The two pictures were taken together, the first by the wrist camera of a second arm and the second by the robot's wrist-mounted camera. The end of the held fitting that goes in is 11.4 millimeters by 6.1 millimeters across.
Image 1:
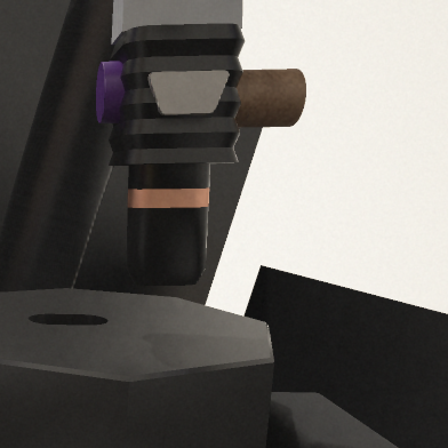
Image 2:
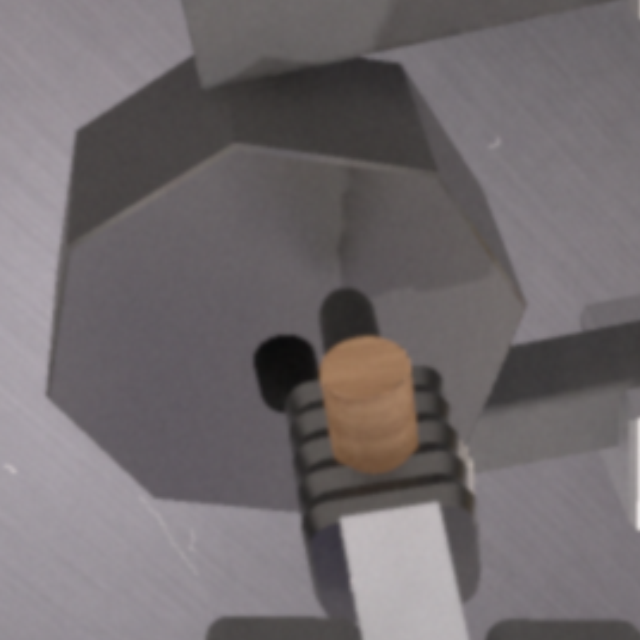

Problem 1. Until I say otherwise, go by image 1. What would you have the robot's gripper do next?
Shift the held fitting 14 mm left and 5 mm away from the camera. Then guide it straight in.
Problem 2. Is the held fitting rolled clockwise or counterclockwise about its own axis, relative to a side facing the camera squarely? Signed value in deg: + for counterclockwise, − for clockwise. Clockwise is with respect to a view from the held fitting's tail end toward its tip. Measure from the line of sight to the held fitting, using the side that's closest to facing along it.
15
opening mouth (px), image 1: (67, 319)
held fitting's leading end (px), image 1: (164, 282)
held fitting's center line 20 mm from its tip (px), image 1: (169, 143)
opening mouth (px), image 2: (288, 375)
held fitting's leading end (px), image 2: (346, 319)
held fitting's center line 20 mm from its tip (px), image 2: (373, 450)
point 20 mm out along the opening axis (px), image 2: (304, 494)
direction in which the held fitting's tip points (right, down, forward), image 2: [-0.06, -0.66, 0.75]
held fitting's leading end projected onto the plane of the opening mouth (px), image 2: (338, 278)
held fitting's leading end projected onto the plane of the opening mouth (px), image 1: (161, 332)
